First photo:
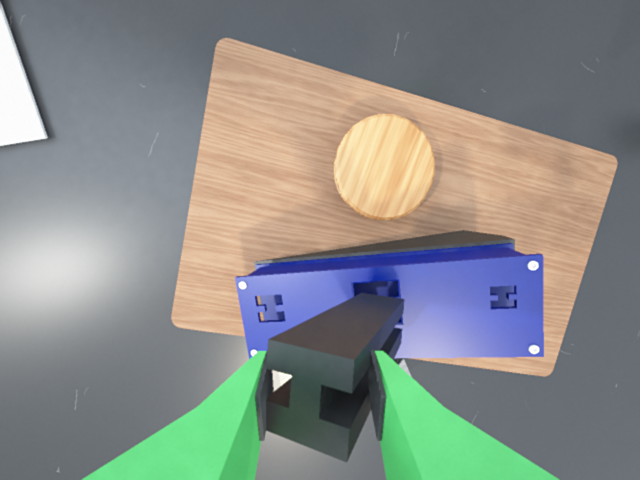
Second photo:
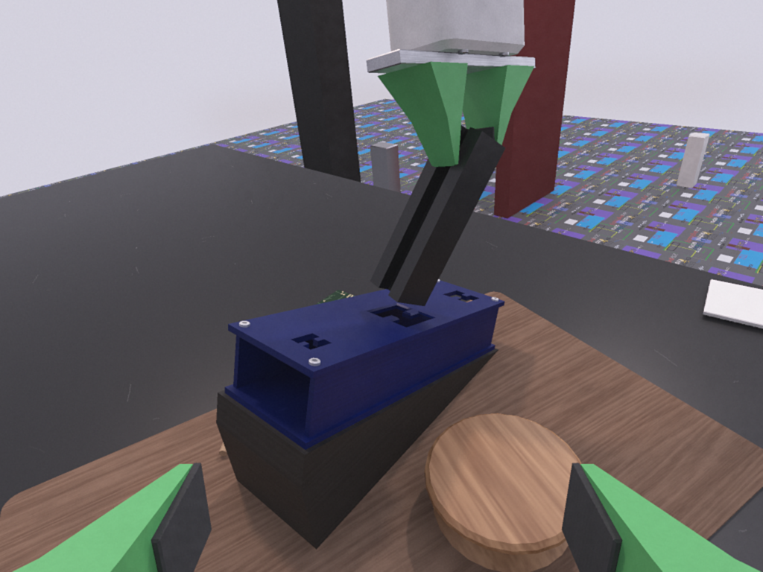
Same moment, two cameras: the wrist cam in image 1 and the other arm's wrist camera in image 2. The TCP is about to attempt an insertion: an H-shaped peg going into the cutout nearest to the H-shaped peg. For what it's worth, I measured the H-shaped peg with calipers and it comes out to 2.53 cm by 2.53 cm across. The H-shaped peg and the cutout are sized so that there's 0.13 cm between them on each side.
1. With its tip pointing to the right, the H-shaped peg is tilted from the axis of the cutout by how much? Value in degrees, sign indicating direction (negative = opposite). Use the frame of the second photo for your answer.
-17

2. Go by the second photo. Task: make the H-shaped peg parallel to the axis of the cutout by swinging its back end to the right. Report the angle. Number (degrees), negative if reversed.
-17

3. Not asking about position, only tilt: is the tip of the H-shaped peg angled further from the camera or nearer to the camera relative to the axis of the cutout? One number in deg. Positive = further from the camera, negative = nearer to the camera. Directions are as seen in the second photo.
-2

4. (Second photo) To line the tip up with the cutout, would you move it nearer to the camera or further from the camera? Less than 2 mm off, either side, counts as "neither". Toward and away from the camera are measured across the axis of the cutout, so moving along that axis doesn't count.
neither

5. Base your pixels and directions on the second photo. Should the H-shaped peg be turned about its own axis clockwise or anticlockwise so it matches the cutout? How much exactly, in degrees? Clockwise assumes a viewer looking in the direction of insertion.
anticlockwise, 8°

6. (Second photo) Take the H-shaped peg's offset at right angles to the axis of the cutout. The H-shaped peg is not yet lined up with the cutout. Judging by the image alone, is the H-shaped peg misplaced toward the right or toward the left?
Toward the left

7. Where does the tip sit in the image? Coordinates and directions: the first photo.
(380, 317)

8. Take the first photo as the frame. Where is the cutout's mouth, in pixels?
(377, 303)

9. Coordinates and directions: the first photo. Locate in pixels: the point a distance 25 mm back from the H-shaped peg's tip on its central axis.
(370, 327)

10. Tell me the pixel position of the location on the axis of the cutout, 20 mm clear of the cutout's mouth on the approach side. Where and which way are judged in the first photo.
(377, 317)

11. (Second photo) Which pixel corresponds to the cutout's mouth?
(401, 314)

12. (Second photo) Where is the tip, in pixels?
(397, 293)

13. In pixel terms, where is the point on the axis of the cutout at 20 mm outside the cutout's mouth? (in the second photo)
(406, 282)

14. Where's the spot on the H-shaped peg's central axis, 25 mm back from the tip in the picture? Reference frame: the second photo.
(416, 256)

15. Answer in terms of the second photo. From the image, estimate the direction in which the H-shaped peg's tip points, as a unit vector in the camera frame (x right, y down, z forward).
[-0.42, 0.88, 0.23]

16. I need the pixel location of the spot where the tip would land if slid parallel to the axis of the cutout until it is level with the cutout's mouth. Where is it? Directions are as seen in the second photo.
(394, 312)

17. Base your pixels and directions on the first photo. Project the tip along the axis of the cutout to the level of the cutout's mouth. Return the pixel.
(380, 309)
